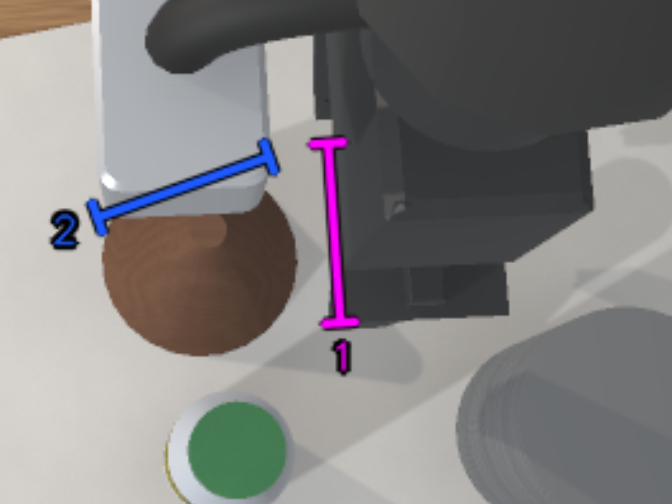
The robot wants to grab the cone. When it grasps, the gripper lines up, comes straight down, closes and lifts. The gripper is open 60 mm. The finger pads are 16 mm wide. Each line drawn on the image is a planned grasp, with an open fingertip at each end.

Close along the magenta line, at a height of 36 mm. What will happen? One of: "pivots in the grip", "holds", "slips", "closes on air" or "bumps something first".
closes on air
